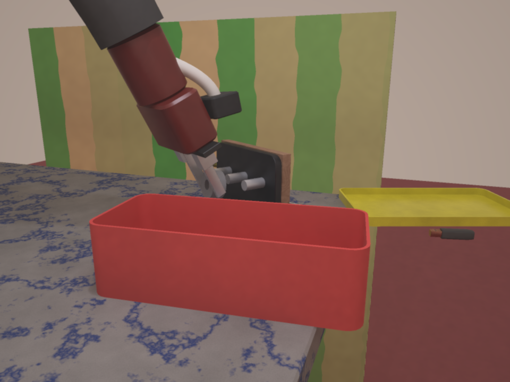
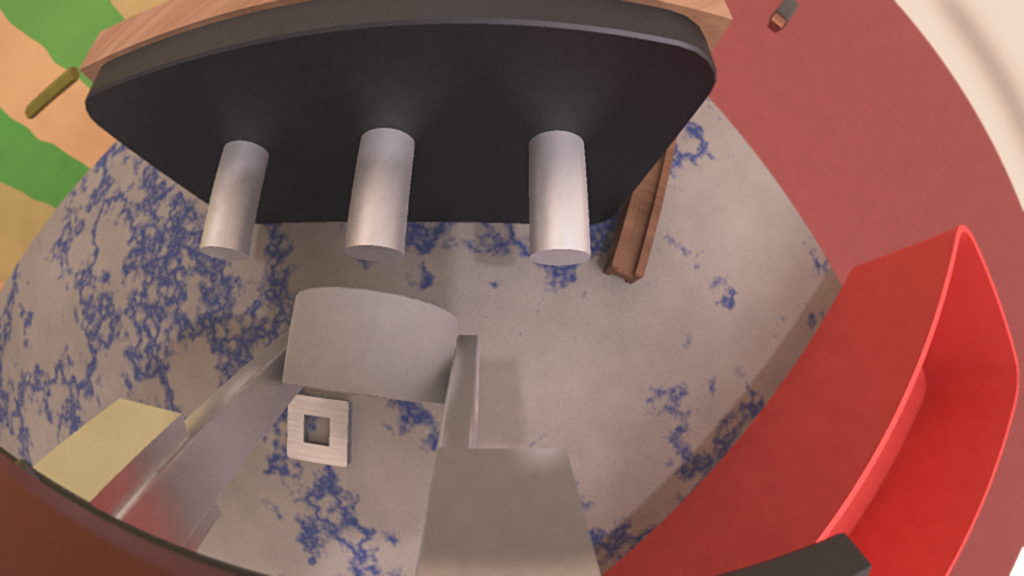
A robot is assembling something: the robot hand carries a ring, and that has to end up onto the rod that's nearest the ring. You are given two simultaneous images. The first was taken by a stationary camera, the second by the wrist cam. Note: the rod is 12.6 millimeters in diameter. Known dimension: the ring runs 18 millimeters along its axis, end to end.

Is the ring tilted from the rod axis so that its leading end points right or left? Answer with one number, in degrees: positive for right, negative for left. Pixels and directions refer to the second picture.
4.8

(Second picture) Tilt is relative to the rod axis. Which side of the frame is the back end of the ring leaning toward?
Left

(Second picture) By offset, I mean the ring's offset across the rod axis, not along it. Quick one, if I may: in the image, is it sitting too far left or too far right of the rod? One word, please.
right

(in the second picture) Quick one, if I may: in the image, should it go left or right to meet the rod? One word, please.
left

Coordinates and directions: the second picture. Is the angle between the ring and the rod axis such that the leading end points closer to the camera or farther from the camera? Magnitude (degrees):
4.8° farther

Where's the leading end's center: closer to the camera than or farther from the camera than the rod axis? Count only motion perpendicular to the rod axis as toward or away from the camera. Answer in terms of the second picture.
farther

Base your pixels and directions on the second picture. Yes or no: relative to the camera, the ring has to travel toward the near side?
Yes
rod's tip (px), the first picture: (227,179)
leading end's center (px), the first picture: (219,184)
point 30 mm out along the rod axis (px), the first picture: (206,182)
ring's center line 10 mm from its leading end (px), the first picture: (212,184)
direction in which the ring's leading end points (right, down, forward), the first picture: [0.85, -0.03, 0.53]
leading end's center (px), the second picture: (376,312)
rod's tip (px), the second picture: (374,253)
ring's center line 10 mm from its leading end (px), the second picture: (370,358)
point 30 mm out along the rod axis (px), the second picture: (365,401)
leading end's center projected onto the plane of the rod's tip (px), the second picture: (380,260)
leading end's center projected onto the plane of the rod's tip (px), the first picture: (227,183)

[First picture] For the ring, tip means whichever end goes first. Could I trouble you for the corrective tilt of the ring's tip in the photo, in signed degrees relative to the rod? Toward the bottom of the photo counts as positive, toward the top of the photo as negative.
-6.6°
